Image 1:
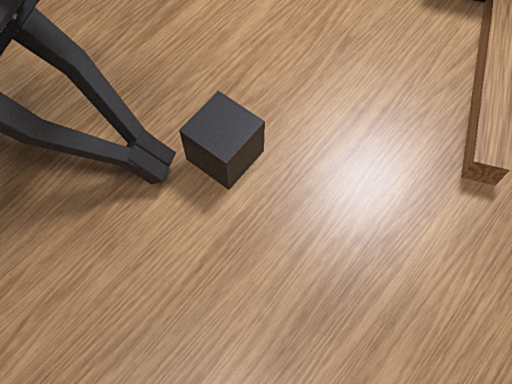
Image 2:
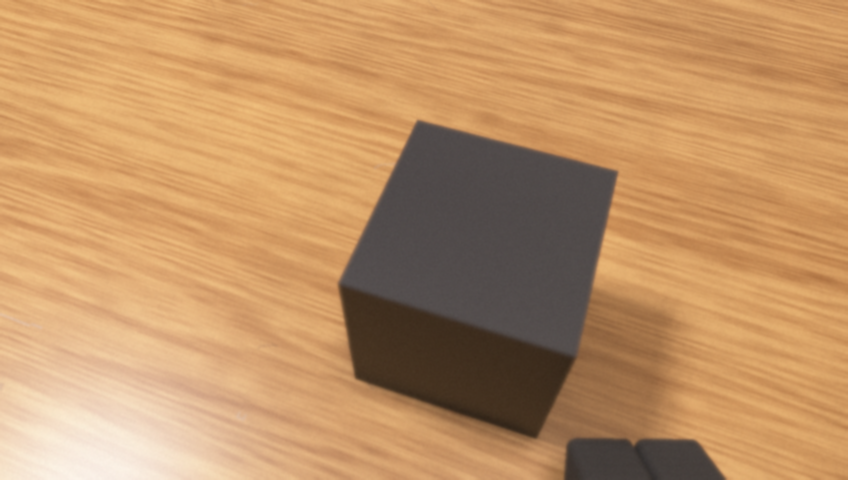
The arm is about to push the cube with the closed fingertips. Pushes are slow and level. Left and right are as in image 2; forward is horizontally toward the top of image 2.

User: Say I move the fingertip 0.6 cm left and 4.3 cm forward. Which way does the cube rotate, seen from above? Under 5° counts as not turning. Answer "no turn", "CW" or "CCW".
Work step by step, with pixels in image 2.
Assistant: The push goes from [629, 479] to [562, 265].
In image 2, it goes mostly up.
The center of mass is at [477, 282]. Projected to the push's height, it's at [473, 312].
The push's line passes right of the center of mass.
Pushing up, right of the center of mass, turns it counterclockwise.
Answer: CCW
